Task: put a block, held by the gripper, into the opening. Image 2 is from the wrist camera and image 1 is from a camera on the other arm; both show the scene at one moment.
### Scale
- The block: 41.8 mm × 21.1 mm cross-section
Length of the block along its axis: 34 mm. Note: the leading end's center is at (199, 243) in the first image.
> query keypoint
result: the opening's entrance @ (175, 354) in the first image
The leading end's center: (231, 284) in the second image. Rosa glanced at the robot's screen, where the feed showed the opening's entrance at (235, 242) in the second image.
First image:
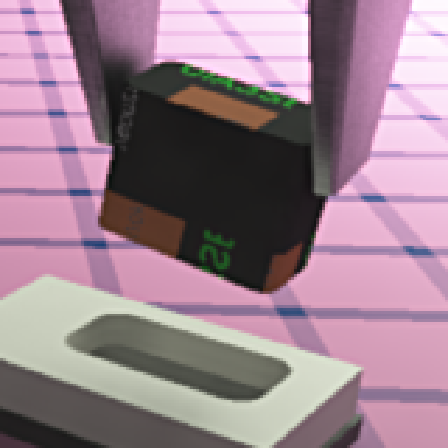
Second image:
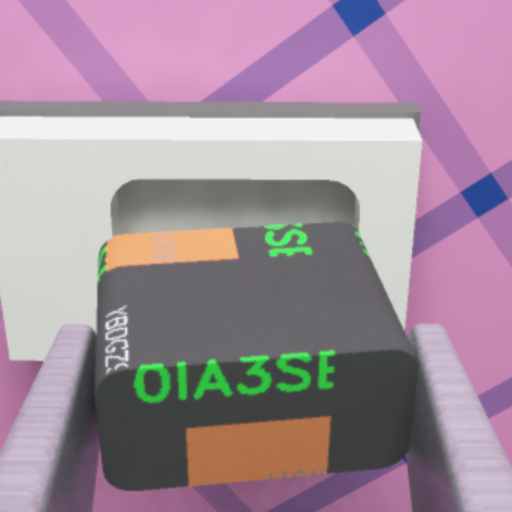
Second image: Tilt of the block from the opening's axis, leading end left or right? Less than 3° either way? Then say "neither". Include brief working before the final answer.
Leading end at (231, 284)
30 mm back along its center line: (256, 404)
If it were straight, that would be at (223, 394)
The difference has a component of 33.2 px right
At about 7.49 px/mm, that's 33.2 / 7.49 = 4.4 mm
Its rear end leans asin(4.4 / 30) = 8° that way, so its leading end points left
So: left
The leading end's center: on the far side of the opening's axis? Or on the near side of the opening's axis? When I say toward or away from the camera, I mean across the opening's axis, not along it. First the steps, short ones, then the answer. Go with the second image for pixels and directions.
The second image: leading end at (231, 284), opening at (235, 242)
The first image: leading end at (199, 243), opening at (175, 354)
Let g be the gap along the axis, d the offset away from the second image's camera, and s the offset to the right in the second image
s ≈ -0.1 mm
In the second image it looks 6.8 mm out along the axis: 0.45 g + 0.89 d = 6.8
In the first image it looks 24.4 mm out along the axis: 0.9 g - 0.37 d - 0.21 s = 24.4
Solving: g = 25.0 mm, d = -5.0 mm
So: near side
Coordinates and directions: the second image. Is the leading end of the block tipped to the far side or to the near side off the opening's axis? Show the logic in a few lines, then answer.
Leading end at (231, 284)
30 mm back along its center line: (256, 404)
If it were straight, that would be at (223, 394)
The difference has a component of 9.2 px to the far side
At about 6.11 px/mm, that's 9.2 / 6.11 = 1.5 mm
Its rear end leans asin(1.5 / 30) = 3° that way, so its leading end points to the near side
So: near side
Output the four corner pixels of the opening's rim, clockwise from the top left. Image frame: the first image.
(53, 343), (111, 308), (302, 365), (249, 407)
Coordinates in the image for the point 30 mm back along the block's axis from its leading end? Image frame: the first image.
(231, 116)
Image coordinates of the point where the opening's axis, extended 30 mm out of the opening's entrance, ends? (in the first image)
(190, 227)
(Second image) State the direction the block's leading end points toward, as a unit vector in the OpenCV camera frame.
[-0.13, -0.52, 0.84]
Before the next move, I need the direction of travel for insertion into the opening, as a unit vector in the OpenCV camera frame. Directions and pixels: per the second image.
[0.02, -0.47, 0.88]
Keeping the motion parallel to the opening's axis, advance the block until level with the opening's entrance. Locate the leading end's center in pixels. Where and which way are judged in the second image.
(236, 218)
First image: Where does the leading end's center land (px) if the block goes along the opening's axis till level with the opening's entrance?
(186, 347)
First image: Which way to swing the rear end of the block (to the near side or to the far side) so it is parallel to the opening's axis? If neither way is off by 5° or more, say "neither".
far side
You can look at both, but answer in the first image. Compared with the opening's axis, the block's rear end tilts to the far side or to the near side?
near side
